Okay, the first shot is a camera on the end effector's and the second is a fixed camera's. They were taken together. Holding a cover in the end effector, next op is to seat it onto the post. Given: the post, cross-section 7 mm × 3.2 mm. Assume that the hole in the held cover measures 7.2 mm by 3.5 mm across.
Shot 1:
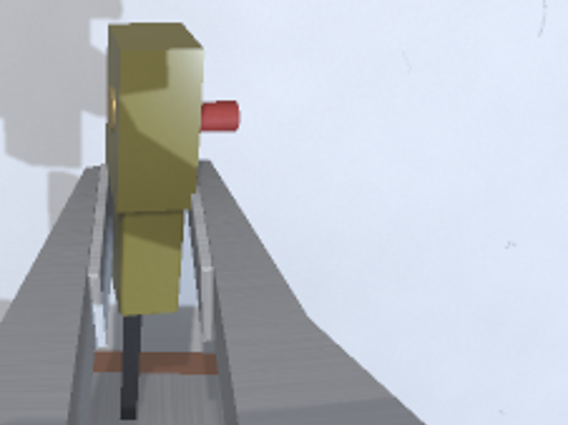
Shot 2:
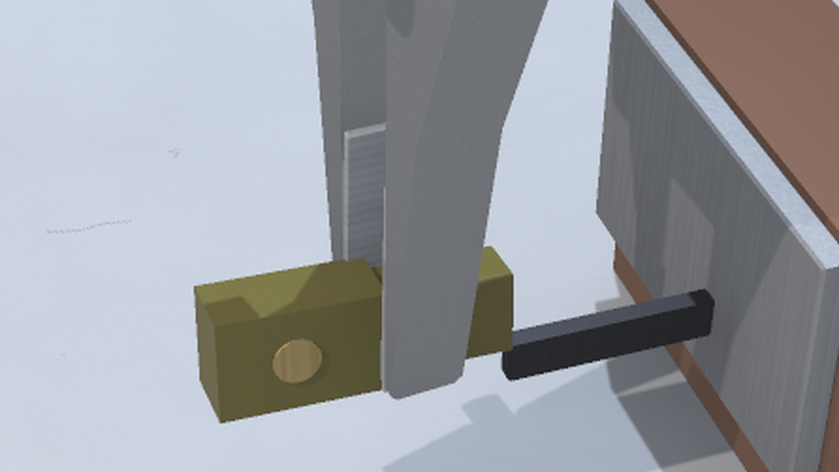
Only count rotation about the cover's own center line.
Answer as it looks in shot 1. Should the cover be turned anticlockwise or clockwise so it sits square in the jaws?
Clockwise
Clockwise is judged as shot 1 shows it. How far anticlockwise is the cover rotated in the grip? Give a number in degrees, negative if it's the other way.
8.4
